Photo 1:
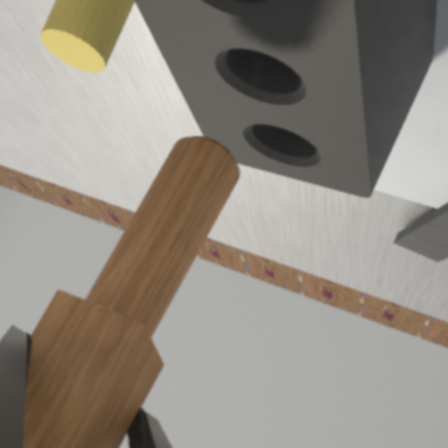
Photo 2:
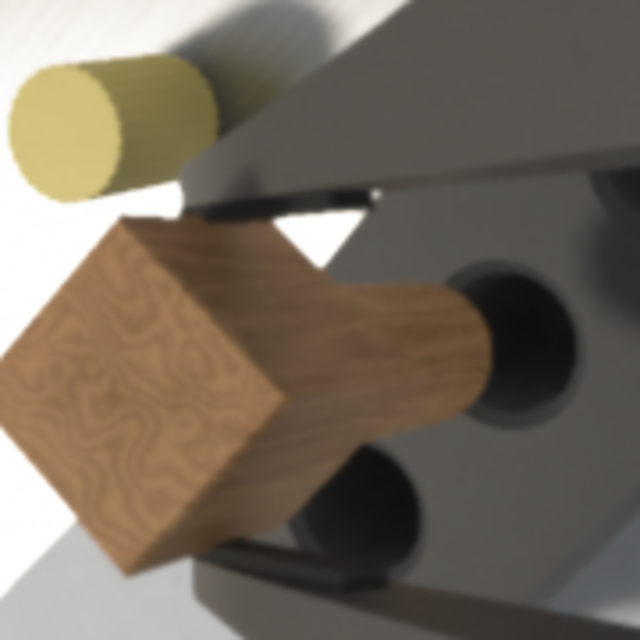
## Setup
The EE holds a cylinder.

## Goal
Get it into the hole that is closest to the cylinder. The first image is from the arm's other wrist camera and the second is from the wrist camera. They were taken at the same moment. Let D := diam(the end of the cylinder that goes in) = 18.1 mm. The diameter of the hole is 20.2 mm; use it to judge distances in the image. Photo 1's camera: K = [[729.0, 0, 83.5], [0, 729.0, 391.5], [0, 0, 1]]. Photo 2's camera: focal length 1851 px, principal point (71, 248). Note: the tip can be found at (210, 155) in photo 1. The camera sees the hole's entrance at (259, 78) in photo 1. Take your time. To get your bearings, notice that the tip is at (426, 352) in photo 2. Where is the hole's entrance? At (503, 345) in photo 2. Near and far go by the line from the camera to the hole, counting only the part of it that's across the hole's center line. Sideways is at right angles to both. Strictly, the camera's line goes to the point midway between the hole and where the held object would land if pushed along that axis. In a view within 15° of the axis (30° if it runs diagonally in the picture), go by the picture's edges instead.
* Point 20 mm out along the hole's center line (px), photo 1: (226, 152)
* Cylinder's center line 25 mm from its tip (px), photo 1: (163, 238)
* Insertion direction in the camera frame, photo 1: [0.41, -0.91, -0.02]
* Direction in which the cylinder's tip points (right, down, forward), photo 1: [0.48, -0.86, 0.18]
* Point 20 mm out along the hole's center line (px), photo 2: (439, 373)
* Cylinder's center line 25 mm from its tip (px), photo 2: (360, 361)
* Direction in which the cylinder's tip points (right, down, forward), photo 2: [0.48, 0.01, 0.88]
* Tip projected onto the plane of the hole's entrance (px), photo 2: (499, 321)
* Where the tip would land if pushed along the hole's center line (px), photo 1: (248, 71)

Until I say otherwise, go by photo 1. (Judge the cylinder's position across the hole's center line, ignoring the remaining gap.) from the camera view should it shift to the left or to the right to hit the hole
to the right

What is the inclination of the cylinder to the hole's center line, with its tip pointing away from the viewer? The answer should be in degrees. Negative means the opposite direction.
11
